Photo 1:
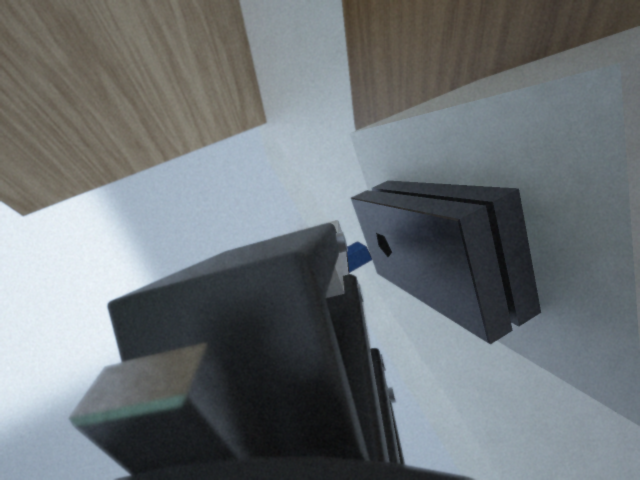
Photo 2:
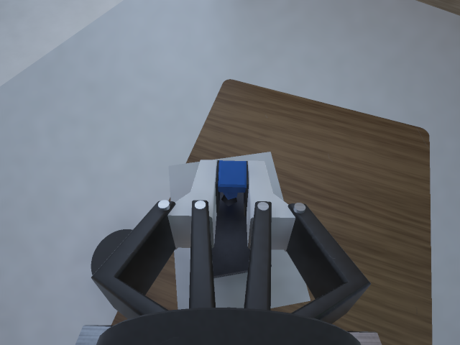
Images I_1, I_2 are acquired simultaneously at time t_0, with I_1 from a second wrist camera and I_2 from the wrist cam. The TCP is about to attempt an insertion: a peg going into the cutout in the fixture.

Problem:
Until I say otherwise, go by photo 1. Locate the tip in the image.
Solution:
(365, 251)
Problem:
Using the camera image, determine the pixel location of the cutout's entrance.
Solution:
(383, 244)
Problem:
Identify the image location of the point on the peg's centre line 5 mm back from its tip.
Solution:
(353, 258)
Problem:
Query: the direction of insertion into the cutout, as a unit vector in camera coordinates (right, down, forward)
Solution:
[0.88, -0.42, 0.20]
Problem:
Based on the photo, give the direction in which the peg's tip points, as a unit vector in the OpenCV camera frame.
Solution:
[0.85, -0.44, 0.29]
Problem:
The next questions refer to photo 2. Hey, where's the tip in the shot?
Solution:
(230, 192)
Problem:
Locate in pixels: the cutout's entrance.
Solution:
(229, 198)
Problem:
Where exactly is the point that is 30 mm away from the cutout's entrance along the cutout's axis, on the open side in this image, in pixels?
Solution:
(230, 179)
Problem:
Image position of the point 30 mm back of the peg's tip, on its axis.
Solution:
(232, 177)
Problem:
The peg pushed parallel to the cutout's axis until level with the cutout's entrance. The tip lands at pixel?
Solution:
(230, 196)
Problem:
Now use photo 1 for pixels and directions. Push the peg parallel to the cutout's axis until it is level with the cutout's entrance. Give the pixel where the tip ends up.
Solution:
(382, 243)
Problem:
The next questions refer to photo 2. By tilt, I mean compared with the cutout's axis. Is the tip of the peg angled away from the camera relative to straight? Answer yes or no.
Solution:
yes
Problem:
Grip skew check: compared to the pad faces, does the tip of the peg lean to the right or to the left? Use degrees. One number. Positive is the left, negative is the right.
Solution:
2
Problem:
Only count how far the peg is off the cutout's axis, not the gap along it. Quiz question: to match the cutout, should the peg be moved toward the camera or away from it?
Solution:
Toward it
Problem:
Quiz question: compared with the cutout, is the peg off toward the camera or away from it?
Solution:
Away from it
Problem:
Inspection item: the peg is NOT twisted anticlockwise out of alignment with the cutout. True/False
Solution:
True
